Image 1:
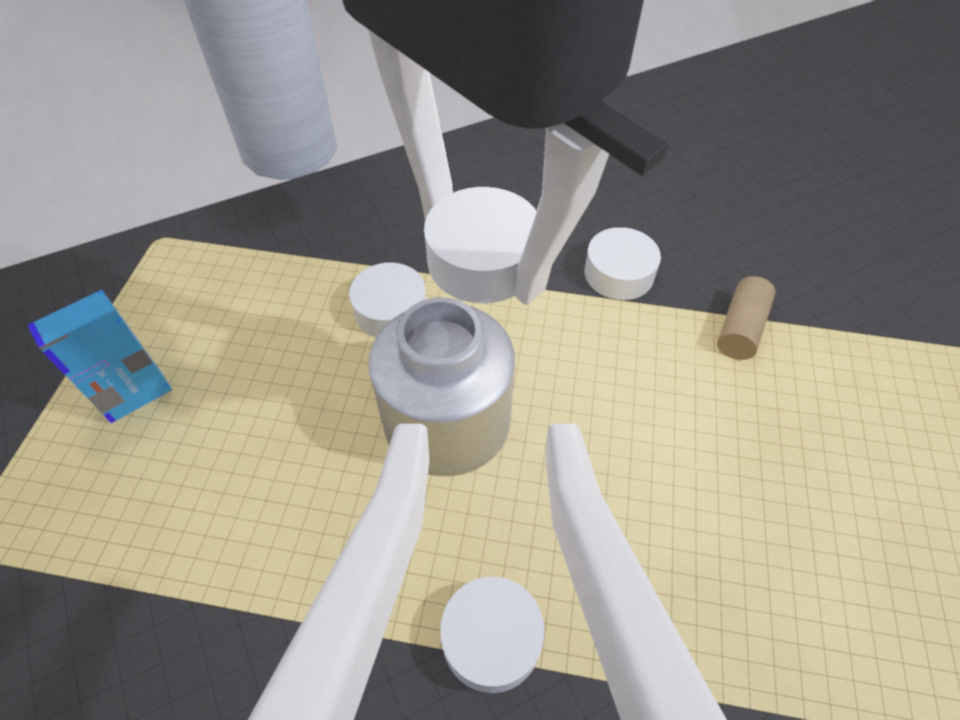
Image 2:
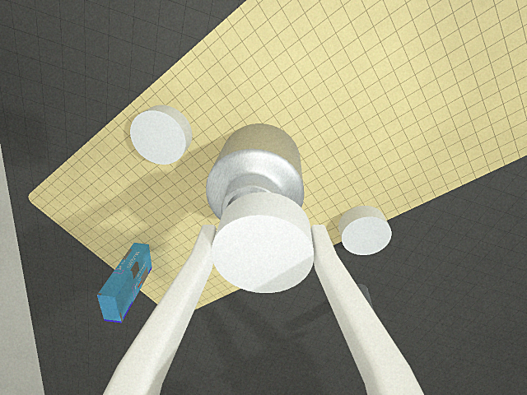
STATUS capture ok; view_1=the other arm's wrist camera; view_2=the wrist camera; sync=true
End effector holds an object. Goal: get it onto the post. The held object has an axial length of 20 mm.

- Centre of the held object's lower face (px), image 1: [483, 261]
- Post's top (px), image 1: [439, 329]
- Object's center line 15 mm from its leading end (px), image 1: [483, 236]
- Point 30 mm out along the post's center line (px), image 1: [436, 289]
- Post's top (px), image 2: [251, 212]
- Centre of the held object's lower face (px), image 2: [264, 231]
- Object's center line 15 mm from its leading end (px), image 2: [262, 249]
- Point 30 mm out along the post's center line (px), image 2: [246, 240]
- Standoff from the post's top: 43.9 mm
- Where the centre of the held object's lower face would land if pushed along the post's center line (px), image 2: [268, 190]
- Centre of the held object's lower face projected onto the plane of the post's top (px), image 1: [482, 323]
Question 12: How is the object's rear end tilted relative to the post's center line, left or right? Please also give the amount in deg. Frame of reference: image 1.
0.0°
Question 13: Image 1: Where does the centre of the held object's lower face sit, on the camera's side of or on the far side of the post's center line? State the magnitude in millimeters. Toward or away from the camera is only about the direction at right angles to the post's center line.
2.8 mm to the far side
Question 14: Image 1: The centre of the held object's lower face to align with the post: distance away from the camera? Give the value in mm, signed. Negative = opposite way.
-2.8
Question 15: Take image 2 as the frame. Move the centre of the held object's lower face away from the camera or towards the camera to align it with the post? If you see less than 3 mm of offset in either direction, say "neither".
Away
